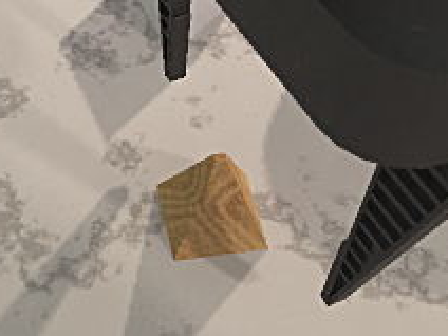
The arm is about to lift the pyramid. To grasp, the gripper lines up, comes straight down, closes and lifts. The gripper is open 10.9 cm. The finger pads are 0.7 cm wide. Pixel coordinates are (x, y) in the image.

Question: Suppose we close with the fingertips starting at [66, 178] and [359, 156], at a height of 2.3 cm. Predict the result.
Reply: It's held firmly, and lifts cleanly.
